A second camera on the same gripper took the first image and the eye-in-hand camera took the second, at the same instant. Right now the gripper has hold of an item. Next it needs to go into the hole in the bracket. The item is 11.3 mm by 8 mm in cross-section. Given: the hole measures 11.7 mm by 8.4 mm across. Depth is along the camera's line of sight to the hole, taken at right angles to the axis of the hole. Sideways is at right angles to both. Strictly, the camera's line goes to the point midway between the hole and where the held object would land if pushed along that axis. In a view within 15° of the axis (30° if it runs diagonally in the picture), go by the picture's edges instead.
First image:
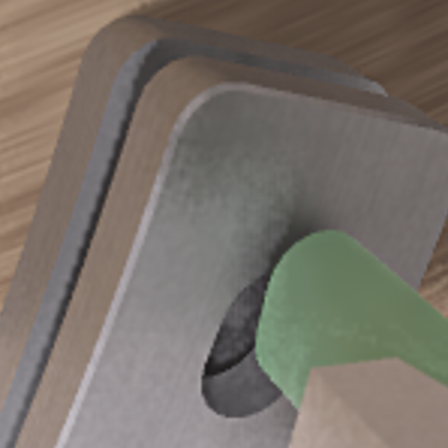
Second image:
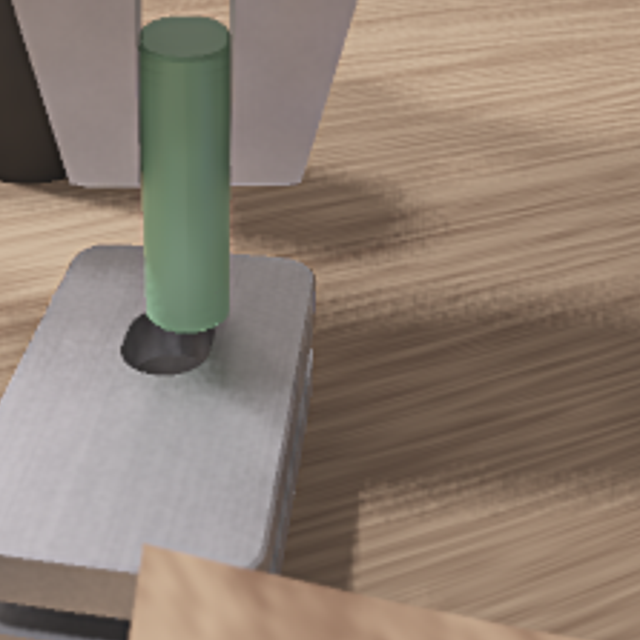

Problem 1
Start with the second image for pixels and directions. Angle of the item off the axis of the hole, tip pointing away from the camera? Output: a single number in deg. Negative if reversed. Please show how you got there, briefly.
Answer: If it were straight, the item would be seen about 57° from end-on
It's seen about 58° from end-on
Its rear end leans 58 - 57 = 1° away from the camera, so its tip points towards the camera
=> -1
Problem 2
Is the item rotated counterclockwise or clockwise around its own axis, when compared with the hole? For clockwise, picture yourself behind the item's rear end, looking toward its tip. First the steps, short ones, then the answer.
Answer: Across its tip, its midline runs from [146, 303] to [229, 302]
Matched to the hole, that would run from [147, 299] to [228, 306]
So it's rolled about 10° counterclockwise
=> Counterclockwise
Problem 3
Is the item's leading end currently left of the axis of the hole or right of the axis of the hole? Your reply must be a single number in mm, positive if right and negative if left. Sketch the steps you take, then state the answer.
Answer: Tip at [187, 303], hole at [168, 340]
Gap along the axis ≈ 1.7 mm
Pushed straight in, it lands at [188, 317]
Its miss has a component of 20.1 px right
Scale that way ≈ 10.36 px/mm
Offset = 20.1 / 10.36 = 1.9 mm
=> +1.9
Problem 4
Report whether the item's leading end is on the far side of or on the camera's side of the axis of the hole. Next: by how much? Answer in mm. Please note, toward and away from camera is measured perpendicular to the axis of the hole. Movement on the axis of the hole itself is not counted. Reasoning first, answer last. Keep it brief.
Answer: The second image: tip at [187, 303], hole at [168, 340]
The first image: tip at [307, 304], hole at [261, 345]
Let g be the gap along the axis, d the offset away from the second image's camera, and s the offset to the right in the second image
s ≈ 1.9 mm
In the second image it looks 3.6 mm out along the axis: 0.83 g + 0.56 d - 0.01 s = 3.6
In the first image it looks 0.3 mm out along the axis: 0.68 g - 0.49 d + 0.55 s = 0.3
Solving: g = 1.7 mm, d = 3.9 mm
=> Far side, 3.9 mm
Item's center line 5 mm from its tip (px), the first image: [343, 339]
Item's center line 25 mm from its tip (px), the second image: [185, 64]
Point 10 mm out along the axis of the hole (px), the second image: [166, 250]
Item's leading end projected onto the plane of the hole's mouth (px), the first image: [296, 293]
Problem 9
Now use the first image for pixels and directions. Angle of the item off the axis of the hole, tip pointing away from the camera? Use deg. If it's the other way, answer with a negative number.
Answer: 0
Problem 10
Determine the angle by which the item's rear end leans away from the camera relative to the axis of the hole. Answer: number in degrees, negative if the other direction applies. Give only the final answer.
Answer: 0
